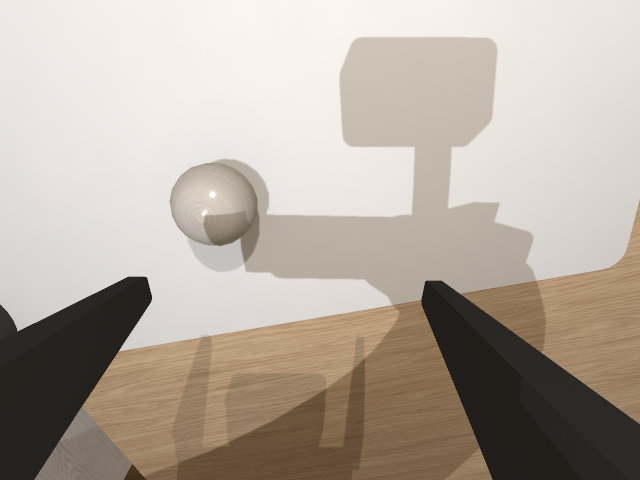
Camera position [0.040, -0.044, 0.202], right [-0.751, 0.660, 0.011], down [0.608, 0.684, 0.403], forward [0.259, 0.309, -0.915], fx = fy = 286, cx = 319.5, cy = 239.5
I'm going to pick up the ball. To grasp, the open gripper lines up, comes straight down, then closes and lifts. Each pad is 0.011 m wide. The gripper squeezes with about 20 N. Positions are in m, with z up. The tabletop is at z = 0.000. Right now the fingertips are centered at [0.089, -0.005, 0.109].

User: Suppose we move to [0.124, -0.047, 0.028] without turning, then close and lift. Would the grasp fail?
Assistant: No.
